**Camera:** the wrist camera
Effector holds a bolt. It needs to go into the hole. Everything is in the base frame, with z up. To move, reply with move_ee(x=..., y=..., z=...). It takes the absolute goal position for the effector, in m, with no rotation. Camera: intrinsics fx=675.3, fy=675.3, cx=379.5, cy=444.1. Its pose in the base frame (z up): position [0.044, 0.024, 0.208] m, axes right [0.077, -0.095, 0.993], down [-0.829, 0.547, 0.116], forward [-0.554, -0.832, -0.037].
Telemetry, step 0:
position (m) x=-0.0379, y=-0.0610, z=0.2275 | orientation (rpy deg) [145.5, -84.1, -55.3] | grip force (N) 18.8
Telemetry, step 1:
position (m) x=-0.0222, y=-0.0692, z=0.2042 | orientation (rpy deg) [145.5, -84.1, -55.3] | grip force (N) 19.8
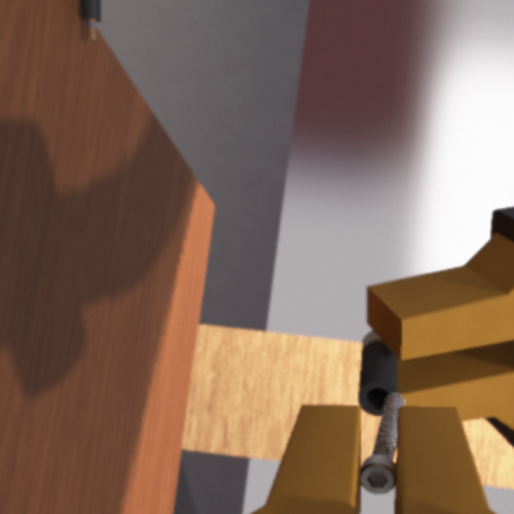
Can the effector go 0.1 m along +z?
move_ee(x=-0.0222, y=-0.0692, z=0.3042)

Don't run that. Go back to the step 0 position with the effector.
move_ee(x=-0.0379, y=-0.0610, z=0.2275)
